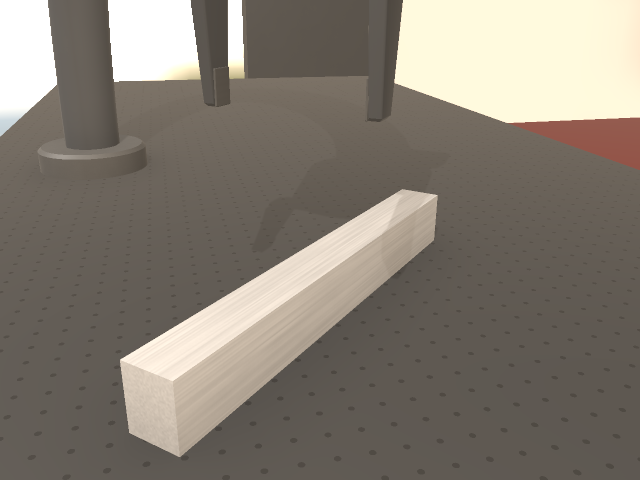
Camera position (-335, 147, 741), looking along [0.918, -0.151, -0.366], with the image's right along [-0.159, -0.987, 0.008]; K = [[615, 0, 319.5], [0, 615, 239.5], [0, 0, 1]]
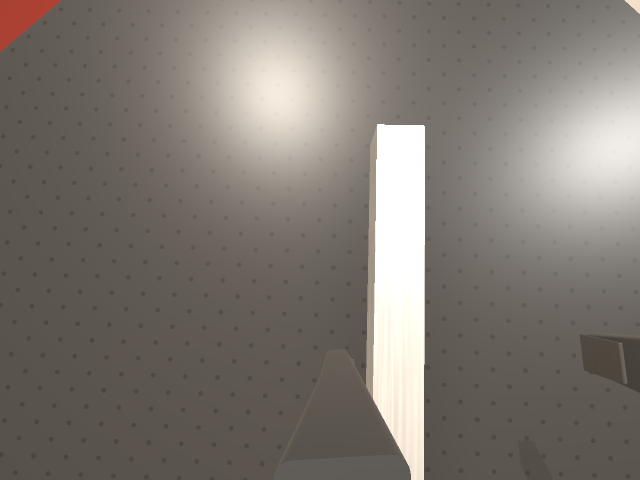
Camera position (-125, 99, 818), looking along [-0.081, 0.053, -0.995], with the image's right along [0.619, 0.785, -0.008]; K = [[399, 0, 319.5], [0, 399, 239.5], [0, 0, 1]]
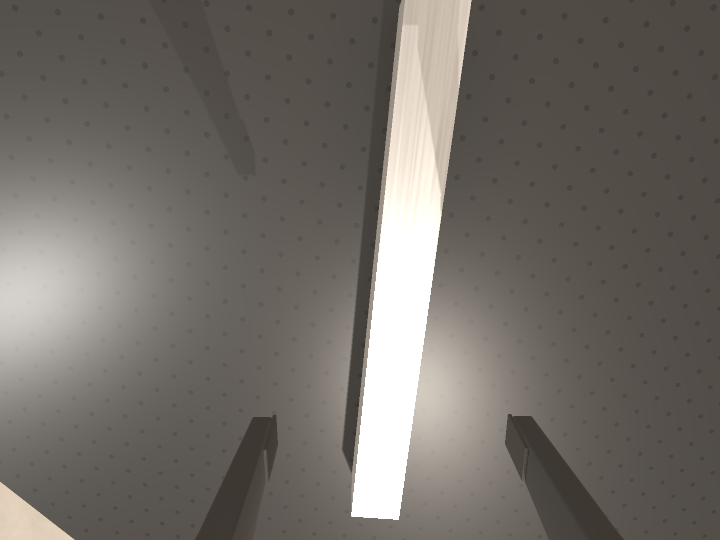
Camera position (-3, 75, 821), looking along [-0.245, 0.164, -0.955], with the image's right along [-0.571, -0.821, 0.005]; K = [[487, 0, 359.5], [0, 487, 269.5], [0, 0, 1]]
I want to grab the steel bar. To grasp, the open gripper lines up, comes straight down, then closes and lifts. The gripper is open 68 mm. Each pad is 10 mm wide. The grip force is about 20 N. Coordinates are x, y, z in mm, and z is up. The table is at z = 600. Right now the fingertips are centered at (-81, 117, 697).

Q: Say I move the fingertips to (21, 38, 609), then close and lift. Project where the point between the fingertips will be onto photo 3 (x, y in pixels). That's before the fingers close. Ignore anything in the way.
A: (401, 10)

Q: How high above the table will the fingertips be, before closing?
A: 9 mm

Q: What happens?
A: It swings in the fingers, since they grip too far from its center of mass.

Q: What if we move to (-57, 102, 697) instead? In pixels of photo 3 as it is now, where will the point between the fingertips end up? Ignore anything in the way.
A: (391, 343)

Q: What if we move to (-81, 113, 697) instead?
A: (404, 422)
